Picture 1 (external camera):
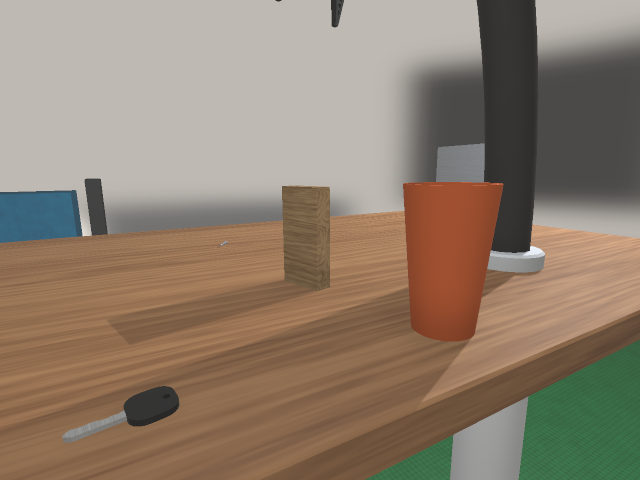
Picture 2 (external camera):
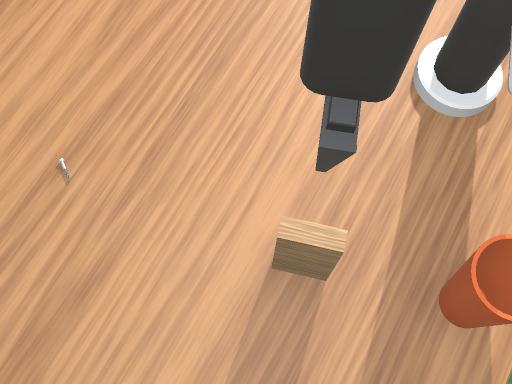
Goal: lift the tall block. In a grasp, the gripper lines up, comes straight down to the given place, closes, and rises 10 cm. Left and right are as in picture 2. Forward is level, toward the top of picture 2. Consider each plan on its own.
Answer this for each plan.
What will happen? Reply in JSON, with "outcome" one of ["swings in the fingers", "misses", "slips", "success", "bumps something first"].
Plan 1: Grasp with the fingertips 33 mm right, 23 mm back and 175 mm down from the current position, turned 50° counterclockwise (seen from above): {"outcome": "slips"}
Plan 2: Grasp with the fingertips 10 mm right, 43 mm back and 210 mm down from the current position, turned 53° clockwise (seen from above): {"outcome": "slips"}
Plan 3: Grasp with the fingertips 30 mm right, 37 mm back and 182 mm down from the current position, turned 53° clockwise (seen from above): {"outcome": "slips"}
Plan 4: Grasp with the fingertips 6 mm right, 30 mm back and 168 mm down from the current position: {"outcome": "misses"}
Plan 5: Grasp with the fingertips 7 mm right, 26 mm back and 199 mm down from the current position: {"outcome": "success"}
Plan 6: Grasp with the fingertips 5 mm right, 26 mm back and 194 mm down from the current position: {"outcome": "success"}
